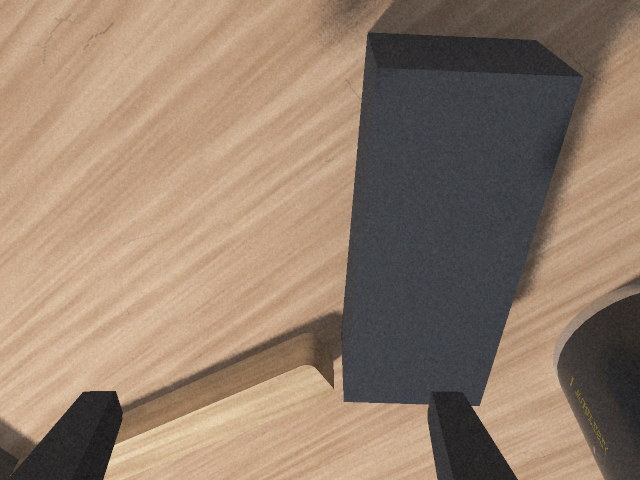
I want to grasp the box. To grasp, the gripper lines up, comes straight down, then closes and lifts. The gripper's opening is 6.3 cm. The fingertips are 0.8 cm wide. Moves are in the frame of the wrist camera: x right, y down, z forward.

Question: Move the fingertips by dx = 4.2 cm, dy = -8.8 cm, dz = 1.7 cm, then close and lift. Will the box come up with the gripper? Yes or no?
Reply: No
